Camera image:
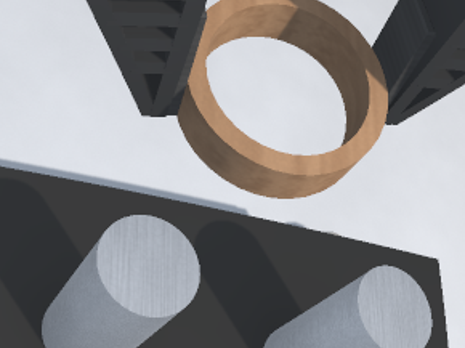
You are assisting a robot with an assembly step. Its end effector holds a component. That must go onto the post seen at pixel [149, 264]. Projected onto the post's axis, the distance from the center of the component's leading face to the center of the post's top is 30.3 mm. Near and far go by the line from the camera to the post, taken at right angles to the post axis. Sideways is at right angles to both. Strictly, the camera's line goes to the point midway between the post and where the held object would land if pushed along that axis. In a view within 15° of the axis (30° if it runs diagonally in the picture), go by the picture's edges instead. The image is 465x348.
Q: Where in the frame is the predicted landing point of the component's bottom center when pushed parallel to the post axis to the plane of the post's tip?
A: (212, 171)

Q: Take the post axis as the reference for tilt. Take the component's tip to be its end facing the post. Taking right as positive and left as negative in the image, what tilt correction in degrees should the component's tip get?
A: -4°

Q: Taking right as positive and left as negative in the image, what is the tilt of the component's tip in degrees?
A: 4°

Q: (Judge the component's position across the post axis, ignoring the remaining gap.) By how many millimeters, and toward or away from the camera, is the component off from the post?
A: 31.9 mm away from the camera.

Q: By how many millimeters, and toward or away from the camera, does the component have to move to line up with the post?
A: 31.9 mm toward the camera.

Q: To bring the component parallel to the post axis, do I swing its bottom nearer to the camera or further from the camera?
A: Nearer

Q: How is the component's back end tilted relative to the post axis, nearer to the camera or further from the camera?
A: Nearer
